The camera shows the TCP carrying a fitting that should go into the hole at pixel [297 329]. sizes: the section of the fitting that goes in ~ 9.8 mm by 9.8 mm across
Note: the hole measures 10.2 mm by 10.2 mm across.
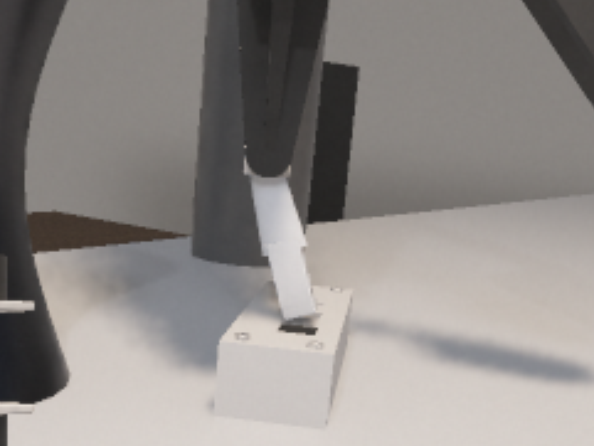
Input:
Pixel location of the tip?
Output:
(300, 314)

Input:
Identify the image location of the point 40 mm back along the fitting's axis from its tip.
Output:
(268, 183)

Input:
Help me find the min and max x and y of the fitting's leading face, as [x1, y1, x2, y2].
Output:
[284, 309, 316, 320]

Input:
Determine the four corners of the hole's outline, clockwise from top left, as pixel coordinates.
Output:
(282, 323), (316, 327), (313, 335), (278, 331)

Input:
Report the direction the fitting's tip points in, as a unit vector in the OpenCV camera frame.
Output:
[0.24, 0.96, 0.15]

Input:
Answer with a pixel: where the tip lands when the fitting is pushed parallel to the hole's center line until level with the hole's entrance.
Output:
(299, 322)

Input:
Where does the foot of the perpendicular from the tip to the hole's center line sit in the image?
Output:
(298, 321)

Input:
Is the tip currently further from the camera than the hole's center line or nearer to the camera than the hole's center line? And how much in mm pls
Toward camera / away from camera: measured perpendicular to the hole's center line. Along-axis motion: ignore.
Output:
Can't tell exactly from this view: probably between 6.0 mm further and 20.0 mm further. A closer look or another angle would help.

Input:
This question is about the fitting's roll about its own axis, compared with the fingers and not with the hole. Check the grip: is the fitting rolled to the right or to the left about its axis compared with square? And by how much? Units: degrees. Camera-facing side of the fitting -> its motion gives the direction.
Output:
Can't tell exactly from this view: probably between 12 degrees left and 23 degrees right. I'd look again from closer, or from another side.

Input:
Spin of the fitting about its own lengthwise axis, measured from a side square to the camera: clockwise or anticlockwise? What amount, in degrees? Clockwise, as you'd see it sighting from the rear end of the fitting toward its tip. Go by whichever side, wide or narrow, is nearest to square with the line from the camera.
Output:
Hard to tell from this view: probably between 24 degrees clockwise and 12 degrees anticlockwise. A closer look or another angle would help.

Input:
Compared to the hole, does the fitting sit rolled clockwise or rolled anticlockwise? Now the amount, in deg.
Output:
Can't tell exactly from this view: probably between 10 degrees clockwise and 25 degrees anticlockwise. A closer look or another angle would help.

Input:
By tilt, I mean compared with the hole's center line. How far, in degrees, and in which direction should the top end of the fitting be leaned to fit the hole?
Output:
19° to the right

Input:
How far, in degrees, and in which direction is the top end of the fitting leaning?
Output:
19° to the left

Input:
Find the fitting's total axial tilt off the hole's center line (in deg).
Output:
20 degrees
